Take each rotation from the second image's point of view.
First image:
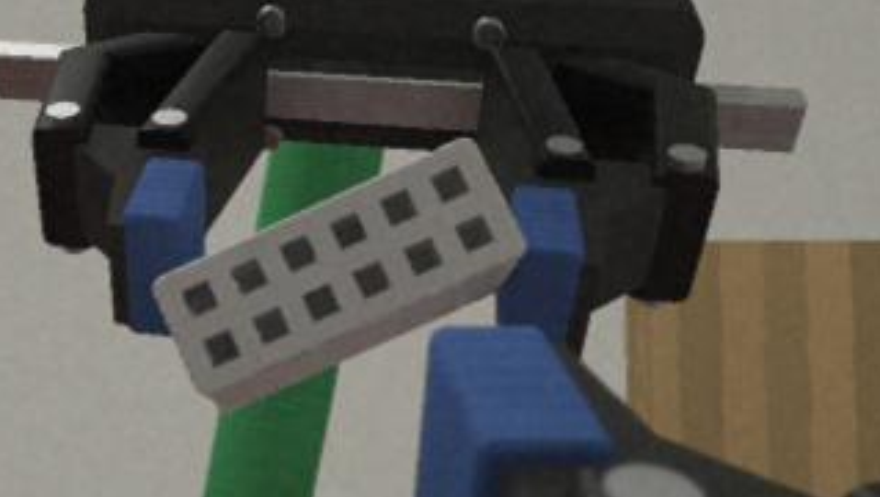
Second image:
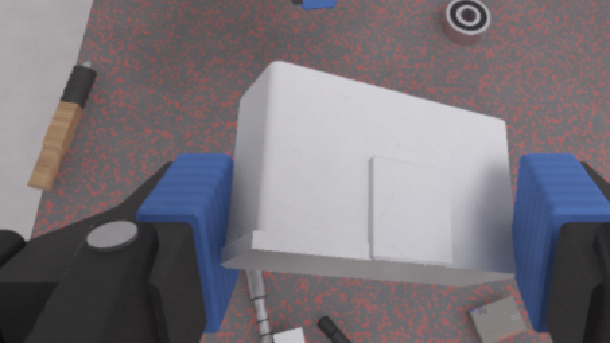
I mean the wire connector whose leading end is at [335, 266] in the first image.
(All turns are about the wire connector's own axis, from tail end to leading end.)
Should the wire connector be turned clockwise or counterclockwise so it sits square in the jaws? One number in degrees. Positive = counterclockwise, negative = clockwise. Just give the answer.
30

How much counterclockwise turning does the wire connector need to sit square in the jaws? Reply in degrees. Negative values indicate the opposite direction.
30

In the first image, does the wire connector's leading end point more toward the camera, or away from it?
Toward
